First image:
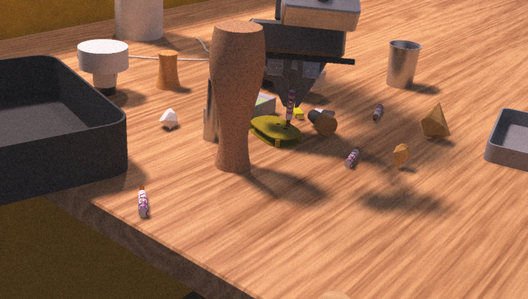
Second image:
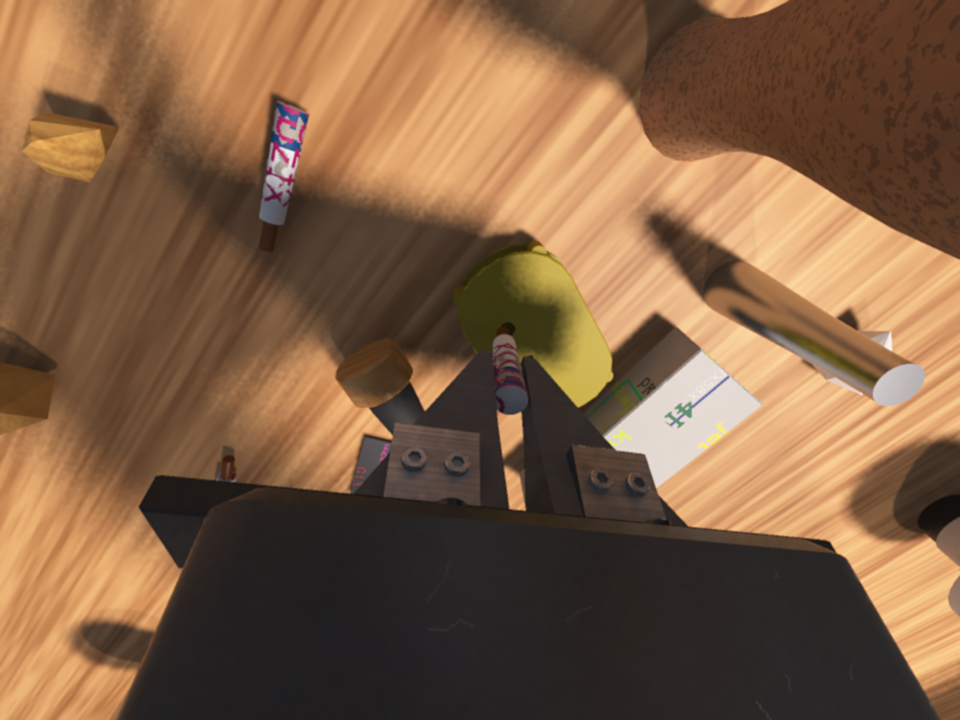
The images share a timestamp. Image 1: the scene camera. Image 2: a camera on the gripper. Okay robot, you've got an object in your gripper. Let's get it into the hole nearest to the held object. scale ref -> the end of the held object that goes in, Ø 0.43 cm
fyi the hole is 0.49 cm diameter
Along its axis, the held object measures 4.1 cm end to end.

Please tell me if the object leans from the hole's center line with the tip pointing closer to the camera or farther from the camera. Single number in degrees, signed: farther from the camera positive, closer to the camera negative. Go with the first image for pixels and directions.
1

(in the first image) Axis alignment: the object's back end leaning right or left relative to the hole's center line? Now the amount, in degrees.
Right, 3 degrees

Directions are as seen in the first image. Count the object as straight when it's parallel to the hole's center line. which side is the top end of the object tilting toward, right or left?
right
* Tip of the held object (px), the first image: (287, 126)
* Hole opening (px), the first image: (285, 128)
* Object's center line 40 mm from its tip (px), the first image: (292, 91)
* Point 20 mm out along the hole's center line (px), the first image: (287, 111)
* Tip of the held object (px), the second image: (502, 332)
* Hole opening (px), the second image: (507, 329)
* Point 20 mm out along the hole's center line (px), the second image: (514, 357)
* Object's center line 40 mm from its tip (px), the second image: (510, 398)
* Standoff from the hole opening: 2.8 mm
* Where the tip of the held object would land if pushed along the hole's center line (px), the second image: (502, 329)
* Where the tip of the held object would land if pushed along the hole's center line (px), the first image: (287, 129)

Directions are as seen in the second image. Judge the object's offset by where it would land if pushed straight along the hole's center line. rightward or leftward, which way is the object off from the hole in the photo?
leftward
